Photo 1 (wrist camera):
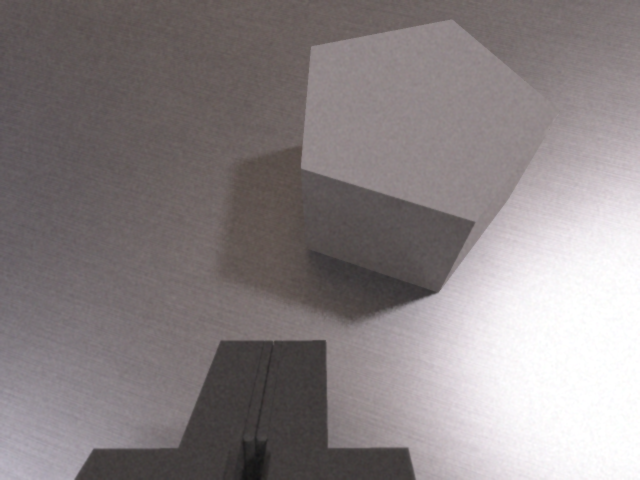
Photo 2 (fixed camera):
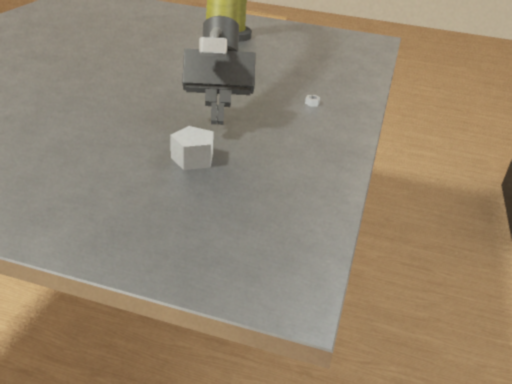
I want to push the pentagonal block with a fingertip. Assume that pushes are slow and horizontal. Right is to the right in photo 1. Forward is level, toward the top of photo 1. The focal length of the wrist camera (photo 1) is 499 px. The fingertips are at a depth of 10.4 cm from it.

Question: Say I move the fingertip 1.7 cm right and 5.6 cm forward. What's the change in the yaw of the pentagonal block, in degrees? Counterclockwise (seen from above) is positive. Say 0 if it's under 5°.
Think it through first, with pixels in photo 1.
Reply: The push goes from (274, 378) to (349, 163).
In photo 1, it goes mostly up.
The center of mass is at (407, 156). Projected to the push's height, it's at (413, 128).
The push's line passes left of the center of mass.
Pushing up, left of the center of mass, turns it clockwise.
Answer: -8
